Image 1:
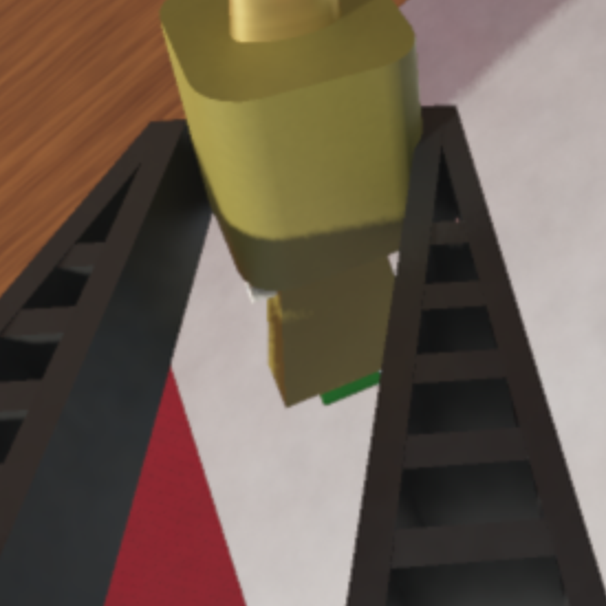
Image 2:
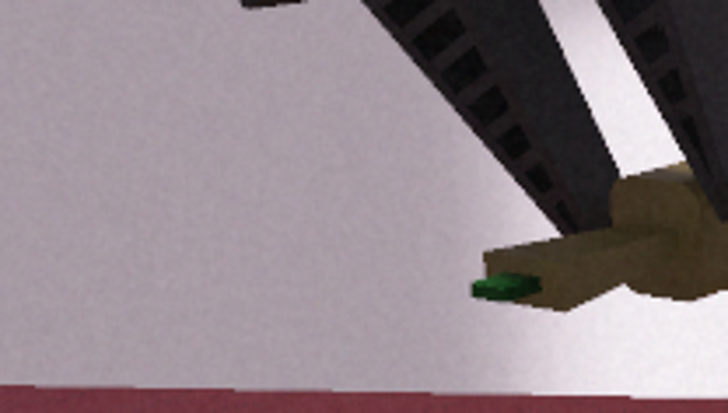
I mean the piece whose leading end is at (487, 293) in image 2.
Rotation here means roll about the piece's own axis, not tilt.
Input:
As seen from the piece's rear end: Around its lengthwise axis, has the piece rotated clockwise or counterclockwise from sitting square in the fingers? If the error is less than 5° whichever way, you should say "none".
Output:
Counterclockwise

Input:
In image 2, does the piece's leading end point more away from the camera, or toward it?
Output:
Toward
